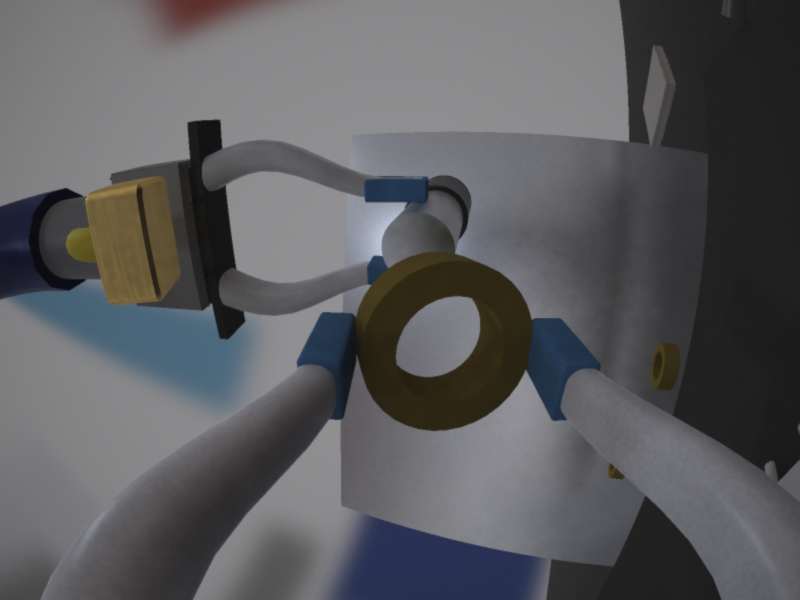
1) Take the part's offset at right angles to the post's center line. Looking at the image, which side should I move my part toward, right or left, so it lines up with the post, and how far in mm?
Left, 13.3 mm

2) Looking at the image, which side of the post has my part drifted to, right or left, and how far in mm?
Right, 13.3 mm

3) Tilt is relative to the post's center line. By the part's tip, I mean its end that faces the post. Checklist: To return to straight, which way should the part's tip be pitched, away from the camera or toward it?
The tip should be pitched 16.9° toward the camera.

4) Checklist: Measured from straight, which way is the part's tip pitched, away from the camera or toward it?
The tip is pitched 16.9° away from the camera.

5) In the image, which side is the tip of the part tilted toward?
Left

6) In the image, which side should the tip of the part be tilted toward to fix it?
Right

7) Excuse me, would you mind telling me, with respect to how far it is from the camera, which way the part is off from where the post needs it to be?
Too far from the camera
